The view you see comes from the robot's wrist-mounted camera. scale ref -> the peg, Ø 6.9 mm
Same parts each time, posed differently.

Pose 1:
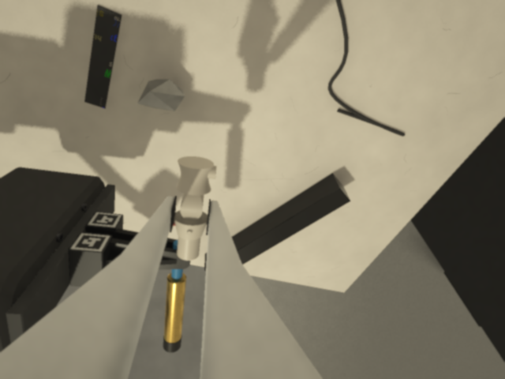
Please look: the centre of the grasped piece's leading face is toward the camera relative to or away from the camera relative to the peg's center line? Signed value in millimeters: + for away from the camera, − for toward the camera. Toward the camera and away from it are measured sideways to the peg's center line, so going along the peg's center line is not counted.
-16
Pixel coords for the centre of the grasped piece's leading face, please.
(188, 254)
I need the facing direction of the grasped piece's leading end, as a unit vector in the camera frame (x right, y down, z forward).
[-0.15, 0.91, 0.39]

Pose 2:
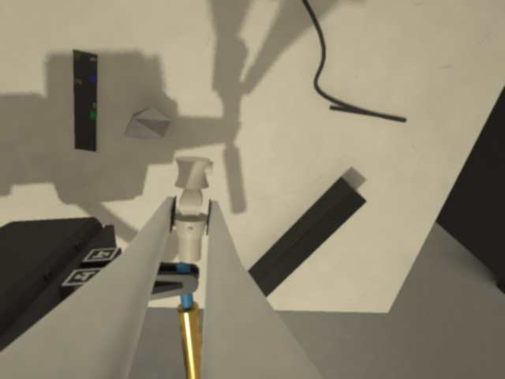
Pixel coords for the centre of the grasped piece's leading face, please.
(189, 258)
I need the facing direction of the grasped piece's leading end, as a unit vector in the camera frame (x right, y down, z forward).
[-0.07, 0.97, 0.23]

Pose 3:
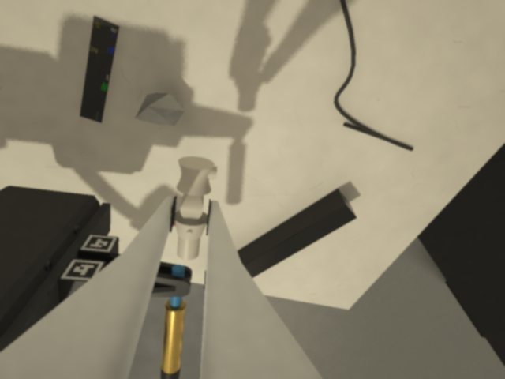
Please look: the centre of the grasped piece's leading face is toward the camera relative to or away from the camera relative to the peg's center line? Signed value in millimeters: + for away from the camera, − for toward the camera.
1
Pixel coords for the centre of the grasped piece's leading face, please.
(187, 253)
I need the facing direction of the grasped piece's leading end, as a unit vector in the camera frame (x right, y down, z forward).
[-0.16, 0.90, 0.41]

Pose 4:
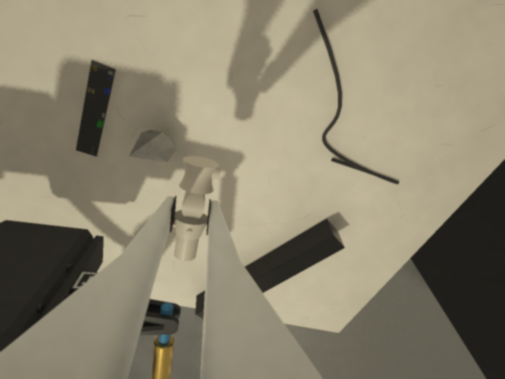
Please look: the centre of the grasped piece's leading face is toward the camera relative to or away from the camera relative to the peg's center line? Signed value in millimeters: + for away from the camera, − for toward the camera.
1
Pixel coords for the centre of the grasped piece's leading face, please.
(184, 255)
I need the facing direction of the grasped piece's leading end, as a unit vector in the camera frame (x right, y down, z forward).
[-0.21, 0.92, 0.33]

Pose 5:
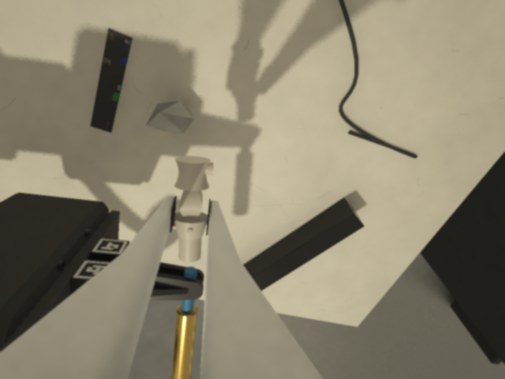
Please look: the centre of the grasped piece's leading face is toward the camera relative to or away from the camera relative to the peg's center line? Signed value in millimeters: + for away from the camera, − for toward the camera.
0
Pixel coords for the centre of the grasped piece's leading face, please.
(189, 257)
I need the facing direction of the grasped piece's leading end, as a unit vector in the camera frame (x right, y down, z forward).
[-0.08, 0.96, 0.28]

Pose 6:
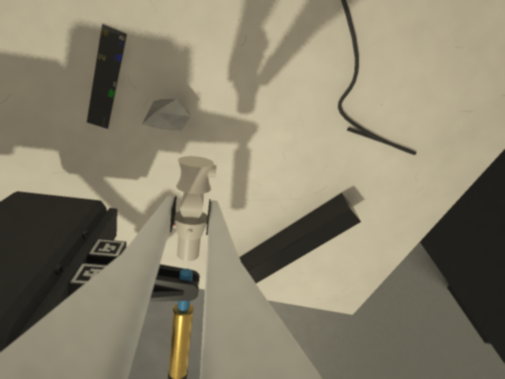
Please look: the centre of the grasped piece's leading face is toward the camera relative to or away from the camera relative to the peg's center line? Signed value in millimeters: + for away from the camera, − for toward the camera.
0
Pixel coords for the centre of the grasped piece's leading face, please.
(187, 255)
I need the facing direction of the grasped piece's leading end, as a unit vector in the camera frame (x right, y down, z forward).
[-0.14, 0.92, 0.36]

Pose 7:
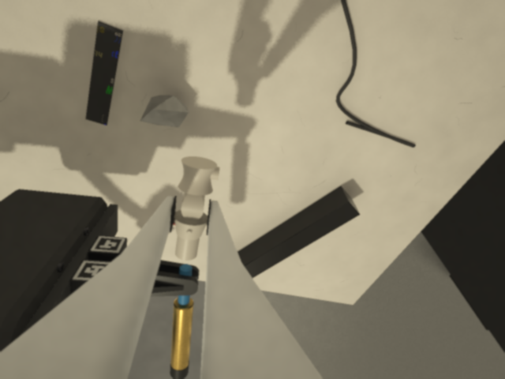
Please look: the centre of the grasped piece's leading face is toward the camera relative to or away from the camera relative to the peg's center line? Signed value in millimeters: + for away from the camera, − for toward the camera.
-3
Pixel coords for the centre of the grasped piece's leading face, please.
(186, 254)
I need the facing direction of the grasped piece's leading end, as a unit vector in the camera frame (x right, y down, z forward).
[-0.20, 0.90, 0.38]

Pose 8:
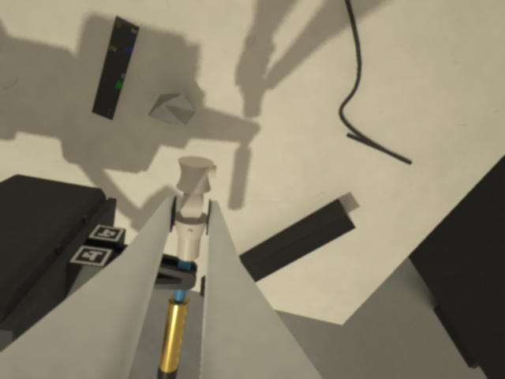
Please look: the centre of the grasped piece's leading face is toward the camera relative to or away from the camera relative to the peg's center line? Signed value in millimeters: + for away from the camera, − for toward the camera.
-3
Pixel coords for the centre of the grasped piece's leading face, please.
(187, 255)
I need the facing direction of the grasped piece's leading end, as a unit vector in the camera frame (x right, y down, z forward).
[-0.14, 0.92, 0.36]
